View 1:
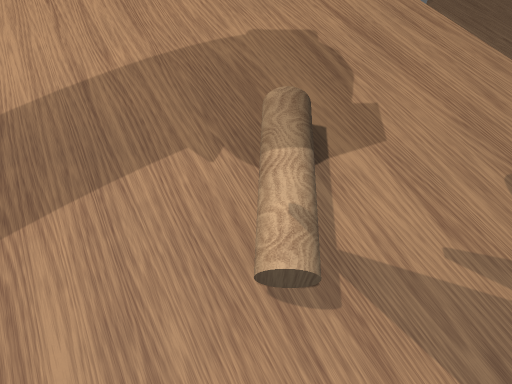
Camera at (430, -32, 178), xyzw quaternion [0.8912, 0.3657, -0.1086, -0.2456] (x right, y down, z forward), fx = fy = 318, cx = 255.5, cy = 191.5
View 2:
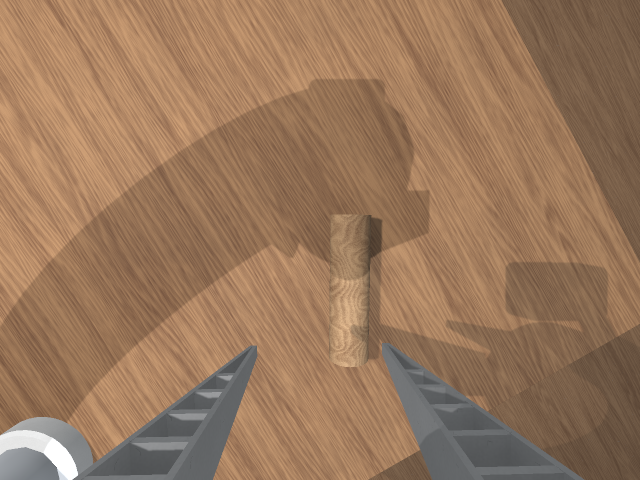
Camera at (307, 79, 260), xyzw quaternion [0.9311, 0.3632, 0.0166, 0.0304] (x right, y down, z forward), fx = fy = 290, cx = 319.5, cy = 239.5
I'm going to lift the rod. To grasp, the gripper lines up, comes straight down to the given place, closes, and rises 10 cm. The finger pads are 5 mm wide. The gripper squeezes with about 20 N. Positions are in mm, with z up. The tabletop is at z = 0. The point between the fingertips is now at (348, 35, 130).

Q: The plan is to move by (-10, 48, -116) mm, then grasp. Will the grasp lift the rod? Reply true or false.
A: true

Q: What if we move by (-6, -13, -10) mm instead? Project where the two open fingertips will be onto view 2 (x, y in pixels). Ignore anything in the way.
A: (235, 351) and (351, 349)

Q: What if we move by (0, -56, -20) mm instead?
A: (195, 408) and (302, 406)

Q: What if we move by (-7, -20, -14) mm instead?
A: (227, 357) and (339, 355)

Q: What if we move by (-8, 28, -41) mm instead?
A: (292, 277) and (389, 276)

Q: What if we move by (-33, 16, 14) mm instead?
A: (215, 283) and (357, 281)

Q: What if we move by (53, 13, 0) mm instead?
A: (360, 404) and (482, 402)

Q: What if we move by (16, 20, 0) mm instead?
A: (310, 342) and (435, 340)

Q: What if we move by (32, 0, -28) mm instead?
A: (309, 365) and (411, 363)
